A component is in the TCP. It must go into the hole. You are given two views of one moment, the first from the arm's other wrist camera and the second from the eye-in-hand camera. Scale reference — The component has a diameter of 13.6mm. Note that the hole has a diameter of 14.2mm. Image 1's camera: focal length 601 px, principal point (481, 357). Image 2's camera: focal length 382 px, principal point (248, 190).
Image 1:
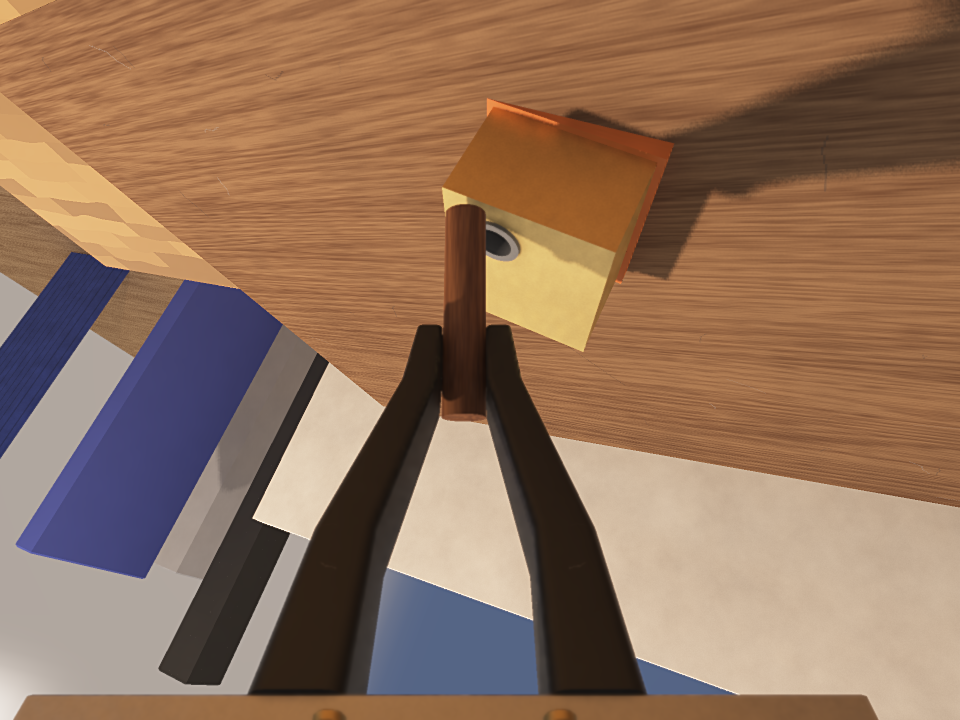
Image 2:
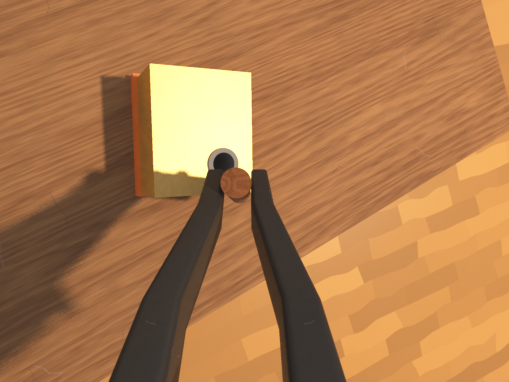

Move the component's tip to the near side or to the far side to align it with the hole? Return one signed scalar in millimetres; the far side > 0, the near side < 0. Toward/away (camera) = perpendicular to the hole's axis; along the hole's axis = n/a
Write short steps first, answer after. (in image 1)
Image 1: tip at (465, 214), hole at (493, 243)
Image 2: tip at (239, 192), hole at (223, 163)
Let g be the gap along the axis, d the offset away from image 1's camera, and s the offset to the right in image 1
s ≈ -13.4 mm
In image 1 it looks -3.6 mm out along the axis: 0.85 g + 0.52 d + 0.02 s = -3.6
In image 2 it looks 17.3 mm across the axis (down is positive): -0.96 d - 0.28 s = 17.3
Solving: g = 4.7 mm, d = -14.1 mm
=> 14.1
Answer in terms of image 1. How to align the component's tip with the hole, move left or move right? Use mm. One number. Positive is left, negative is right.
-13.4
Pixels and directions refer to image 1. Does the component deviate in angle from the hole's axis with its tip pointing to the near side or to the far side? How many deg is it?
0 degrees
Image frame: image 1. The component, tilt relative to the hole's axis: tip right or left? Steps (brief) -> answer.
Tip at (465, 214)
50 mm back along its center line: (464, 357)
If it were straight, that would be at (392, 334)
The difference has a component of 73.3 px right
At about 3.23 px/mm, that's 73.3 / 3.23 = 22.7 mm
Its back end leans asin(22.7 / 50) = 27° that way, so its tip points left
=> left
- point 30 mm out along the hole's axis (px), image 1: (456, 308)
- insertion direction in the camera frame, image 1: [0.43, -0.82, 0.37]
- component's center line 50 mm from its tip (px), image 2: (237, 186)
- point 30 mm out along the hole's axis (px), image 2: (244, 164)
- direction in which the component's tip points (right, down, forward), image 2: [0.00, 0.07, 1.00]
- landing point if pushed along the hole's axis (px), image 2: (236, 191)
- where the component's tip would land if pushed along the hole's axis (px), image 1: (471, 204)
